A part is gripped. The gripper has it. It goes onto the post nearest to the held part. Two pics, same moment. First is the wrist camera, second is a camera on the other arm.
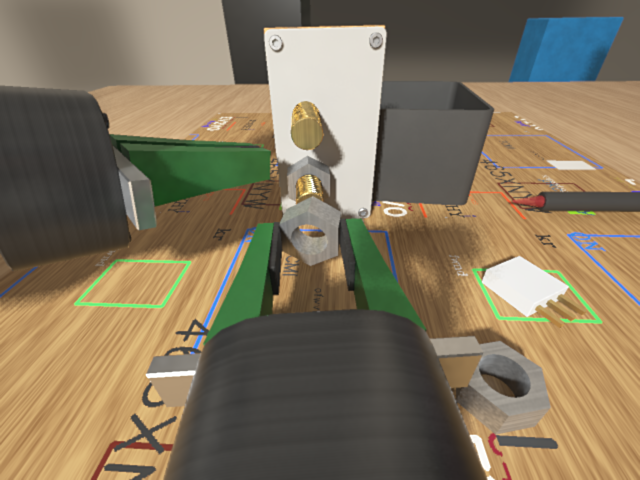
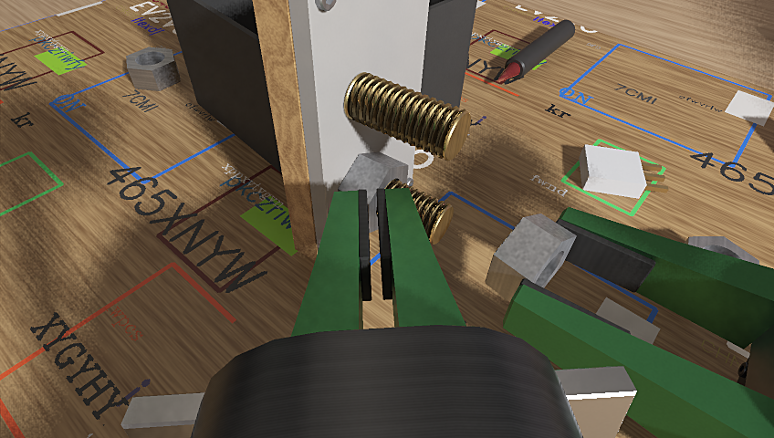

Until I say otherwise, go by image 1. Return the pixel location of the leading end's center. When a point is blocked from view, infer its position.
(314, 223)
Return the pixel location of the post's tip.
(310, 205)
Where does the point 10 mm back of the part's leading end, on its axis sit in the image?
(310, 235)
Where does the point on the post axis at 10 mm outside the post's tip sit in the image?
(310, 214)
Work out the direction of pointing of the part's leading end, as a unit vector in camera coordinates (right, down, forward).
[0.15, -0.58, 0.80]
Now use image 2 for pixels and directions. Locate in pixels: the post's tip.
(443, 225)
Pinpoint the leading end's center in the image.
(512, 247)
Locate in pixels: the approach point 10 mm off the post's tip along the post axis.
(468, 238)
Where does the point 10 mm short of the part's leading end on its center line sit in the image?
(538, 265)
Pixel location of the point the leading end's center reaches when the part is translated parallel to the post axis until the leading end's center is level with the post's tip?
(446, 215)
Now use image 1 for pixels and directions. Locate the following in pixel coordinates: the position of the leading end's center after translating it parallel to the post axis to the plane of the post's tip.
(312, 199)
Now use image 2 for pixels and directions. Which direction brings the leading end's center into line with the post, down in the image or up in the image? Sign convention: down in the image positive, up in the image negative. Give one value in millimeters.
3.6
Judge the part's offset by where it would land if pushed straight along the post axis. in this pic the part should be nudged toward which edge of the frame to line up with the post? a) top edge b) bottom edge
b
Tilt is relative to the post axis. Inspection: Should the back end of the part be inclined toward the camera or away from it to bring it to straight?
The back end should be inclined 7.9° away from the camera.
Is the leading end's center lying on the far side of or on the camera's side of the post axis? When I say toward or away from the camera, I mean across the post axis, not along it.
camera's side
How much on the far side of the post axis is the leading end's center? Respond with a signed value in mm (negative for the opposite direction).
-1.9
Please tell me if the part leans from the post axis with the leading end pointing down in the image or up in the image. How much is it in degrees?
up, 8.9°
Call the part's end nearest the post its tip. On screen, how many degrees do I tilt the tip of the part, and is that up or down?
8.9°, down
